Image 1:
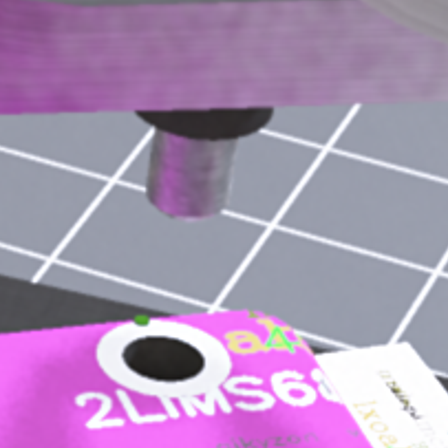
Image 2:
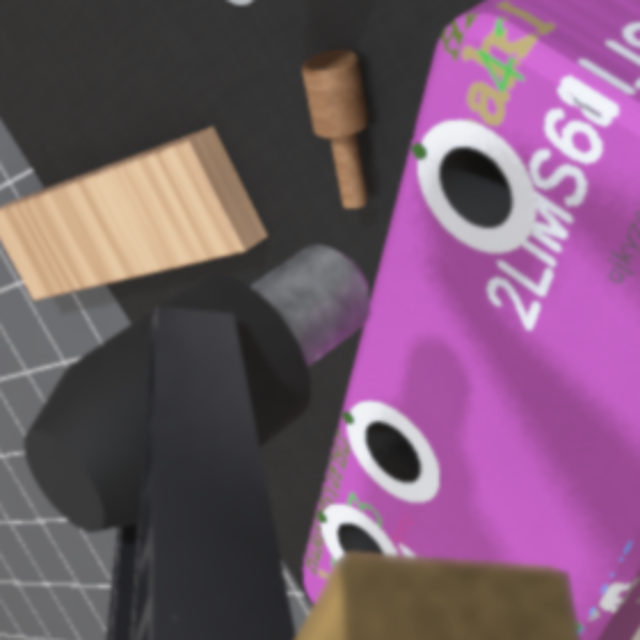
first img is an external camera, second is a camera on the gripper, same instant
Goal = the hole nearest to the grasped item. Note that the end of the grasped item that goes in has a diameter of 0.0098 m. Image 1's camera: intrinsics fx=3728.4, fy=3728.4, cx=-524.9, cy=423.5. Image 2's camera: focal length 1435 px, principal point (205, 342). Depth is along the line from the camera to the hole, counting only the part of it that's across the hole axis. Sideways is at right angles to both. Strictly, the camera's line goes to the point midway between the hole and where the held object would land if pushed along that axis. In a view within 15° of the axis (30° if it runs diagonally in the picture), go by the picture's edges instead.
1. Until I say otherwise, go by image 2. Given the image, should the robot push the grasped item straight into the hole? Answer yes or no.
Yes. It's lined up and straight, so slide it straight in.
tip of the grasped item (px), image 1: (185, 205)
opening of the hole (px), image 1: (163, 358)
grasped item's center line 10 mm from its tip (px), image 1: (196, 132)
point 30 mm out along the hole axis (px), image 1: (194, 146)
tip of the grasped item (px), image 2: (342, 280)
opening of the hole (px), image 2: (475, 187)
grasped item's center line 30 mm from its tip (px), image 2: (125, 436)
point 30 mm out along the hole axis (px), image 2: (288, 320)
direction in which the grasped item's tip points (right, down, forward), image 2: [0.71, -0.49, 0.51]
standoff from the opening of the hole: 0.0218 m
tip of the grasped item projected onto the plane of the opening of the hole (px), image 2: (474, 186)
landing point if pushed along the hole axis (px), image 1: (163, 358)
